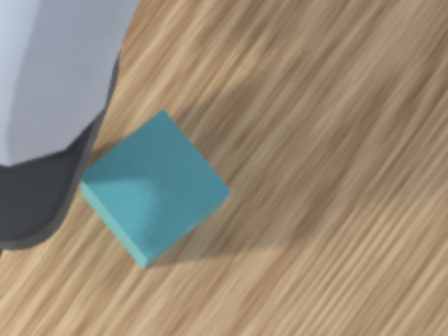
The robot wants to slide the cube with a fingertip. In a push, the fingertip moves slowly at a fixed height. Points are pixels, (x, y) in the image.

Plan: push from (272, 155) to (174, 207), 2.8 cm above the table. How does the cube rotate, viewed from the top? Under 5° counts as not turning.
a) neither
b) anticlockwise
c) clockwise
c
